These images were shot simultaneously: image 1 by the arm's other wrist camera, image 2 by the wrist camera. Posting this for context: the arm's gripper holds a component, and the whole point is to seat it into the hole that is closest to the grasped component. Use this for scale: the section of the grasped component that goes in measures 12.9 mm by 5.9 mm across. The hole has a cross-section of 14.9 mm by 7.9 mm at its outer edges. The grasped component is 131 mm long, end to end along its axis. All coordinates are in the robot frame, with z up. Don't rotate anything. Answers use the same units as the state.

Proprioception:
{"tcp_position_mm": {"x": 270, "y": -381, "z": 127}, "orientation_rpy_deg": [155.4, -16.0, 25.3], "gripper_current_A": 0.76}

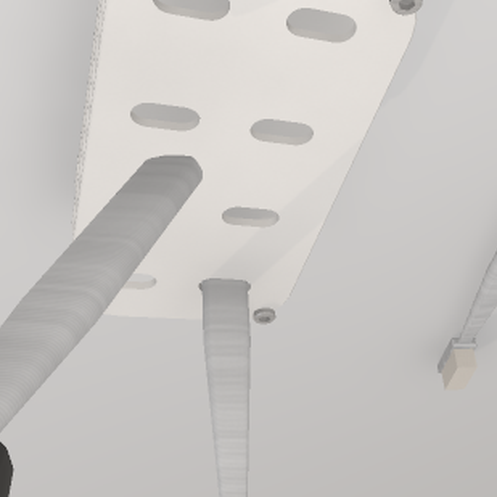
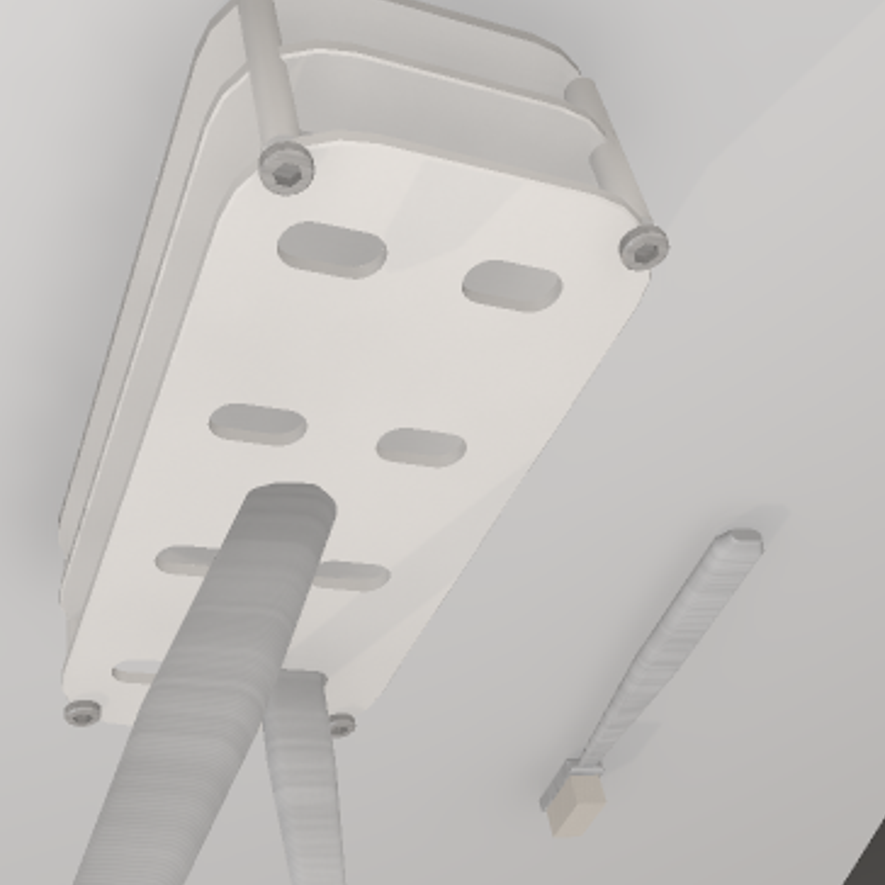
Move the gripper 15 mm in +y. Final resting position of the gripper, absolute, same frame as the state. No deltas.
{"x": 270, "y": -366, "z": 127}
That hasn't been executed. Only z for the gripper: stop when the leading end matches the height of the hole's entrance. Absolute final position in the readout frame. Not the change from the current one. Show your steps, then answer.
Now at {"x": 270, "y": -381, "z": 127}
Move by {"x": 0, "y": 0, "z": -17}
x: 270 + 0 = 270
y: -381 + 0 = -381
z: 127 - 17 = 110
=> {"x": 270, "y": -381, "z": 110}
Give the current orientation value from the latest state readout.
[155.4, -16.0, 25.3]
